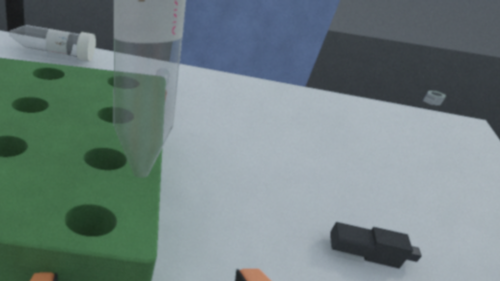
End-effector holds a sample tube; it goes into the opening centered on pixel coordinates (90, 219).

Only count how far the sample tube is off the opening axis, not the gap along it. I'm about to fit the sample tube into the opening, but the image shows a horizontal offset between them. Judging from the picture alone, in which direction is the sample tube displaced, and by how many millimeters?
Right, 15.2 mm.
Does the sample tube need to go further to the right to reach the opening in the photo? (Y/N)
N
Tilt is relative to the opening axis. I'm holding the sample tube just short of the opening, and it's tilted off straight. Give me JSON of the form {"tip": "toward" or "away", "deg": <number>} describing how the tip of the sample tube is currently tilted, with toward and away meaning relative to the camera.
{"tip": "toward", "deg": 6}
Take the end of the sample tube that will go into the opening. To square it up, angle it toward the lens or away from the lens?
Away from the lens
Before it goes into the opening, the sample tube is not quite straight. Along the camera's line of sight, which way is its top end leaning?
Away from the camera
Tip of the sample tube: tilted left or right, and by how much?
Right by 5°
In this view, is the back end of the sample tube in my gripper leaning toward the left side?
Yes
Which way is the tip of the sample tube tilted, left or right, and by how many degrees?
Right, 5 degrees
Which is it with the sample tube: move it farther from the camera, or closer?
Move it farther from the camera, 4.9 mm.
